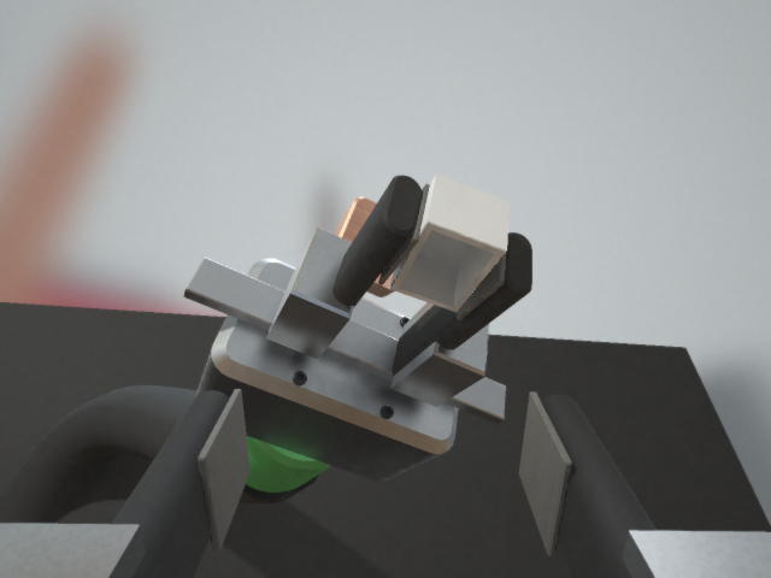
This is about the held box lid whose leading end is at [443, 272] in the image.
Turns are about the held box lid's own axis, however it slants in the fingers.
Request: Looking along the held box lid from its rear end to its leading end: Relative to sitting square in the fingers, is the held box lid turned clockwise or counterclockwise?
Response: clockwise
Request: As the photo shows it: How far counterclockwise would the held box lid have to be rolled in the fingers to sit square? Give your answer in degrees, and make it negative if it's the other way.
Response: -8
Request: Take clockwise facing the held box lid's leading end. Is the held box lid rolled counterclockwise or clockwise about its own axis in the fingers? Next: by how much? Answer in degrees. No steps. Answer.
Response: counterclockwise, 8 deg
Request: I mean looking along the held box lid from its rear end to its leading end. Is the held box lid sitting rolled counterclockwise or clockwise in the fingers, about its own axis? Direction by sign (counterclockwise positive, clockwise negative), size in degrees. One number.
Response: -8
